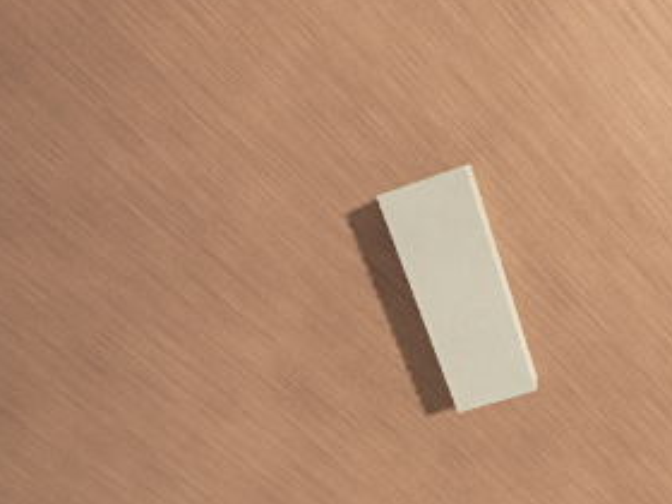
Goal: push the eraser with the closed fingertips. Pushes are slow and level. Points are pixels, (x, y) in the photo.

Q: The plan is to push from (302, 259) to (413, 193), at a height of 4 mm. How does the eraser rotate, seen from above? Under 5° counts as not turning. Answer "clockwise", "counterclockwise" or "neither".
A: clockwise

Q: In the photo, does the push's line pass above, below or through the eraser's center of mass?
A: Above it

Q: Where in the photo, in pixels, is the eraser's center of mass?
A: (464, 295)
